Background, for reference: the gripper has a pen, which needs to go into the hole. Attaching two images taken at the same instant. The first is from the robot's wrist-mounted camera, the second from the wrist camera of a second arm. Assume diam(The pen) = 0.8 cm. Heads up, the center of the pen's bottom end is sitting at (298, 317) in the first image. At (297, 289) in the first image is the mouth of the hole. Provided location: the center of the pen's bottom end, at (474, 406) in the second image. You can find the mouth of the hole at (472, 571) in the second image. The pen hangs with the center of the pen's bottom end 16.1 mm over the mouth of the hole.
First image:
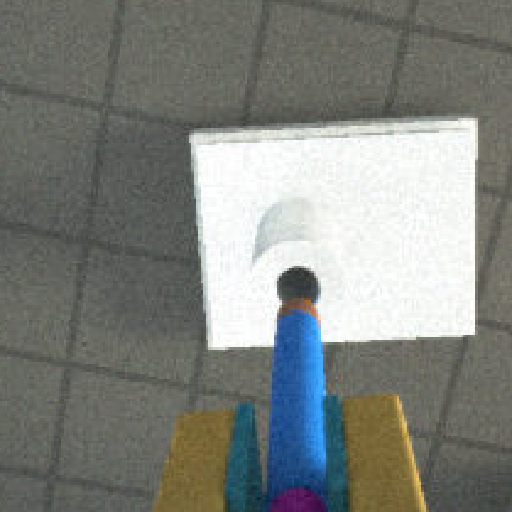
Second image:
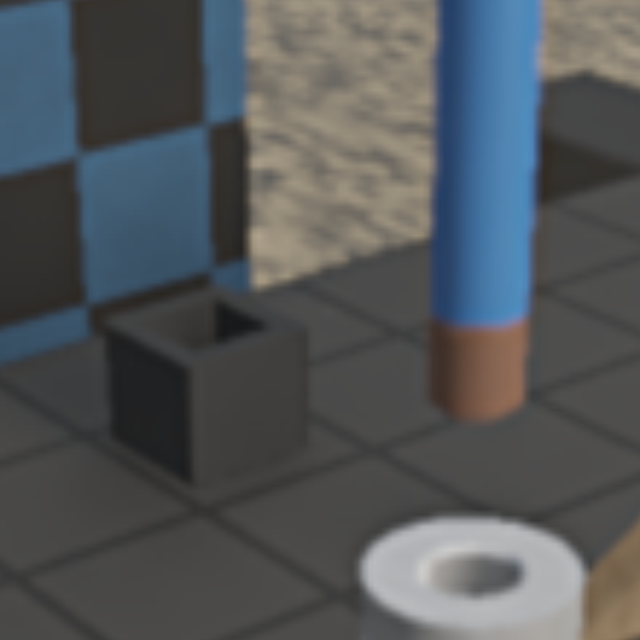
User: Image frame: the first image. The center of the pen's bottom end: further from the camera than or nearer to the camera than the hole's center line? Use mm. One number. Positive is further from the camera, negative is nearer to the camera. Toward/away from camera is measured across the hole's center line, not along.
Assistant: 0.7
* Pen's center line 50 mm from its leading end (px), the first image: (298, 425)
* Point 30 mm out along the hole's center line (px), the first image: (297, 338)
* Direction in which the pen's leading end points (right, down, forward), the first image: [0.00, -0.35, 0.94]
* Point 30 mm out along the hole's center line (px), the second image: (484, 245)
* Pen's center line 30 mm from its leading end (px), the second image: (487, 49)
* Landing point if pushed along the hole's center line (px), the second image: (468, 574)
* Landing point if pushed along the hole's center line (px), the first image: (297, 293)
